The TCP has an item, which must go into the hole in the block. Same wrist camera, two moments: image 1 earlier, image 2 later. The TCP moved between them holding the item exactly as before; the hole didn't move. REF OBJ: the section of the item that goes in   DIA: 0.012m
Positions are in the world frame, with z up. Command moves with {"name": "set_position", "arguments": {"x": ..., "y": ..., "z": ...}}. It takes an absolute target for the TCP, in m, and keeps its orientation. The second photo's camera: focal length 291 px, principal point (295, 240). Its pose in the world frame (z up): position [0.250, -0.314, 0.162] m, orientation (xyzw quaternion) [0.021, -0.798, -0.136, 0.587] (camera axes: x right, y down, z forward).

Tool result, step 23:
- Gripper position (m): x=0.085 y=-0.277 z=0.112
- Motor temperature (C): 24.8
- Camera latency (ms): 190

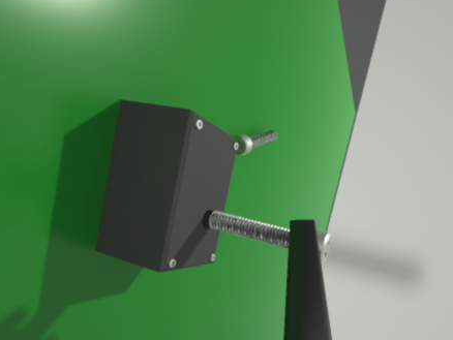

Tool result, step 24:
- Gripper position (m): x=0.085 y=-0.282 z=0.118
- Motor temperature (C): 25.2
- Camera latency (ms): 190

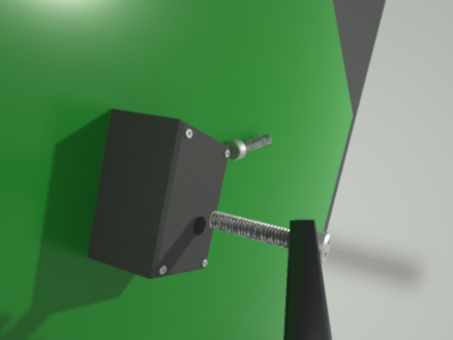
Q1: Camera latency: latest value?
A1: 190 ms
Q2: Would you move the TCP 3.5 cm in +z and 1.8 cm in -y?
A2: {"name": "set_position", "arguments": {"x": 0.085, "y": -0.300, "z": 0.153}}
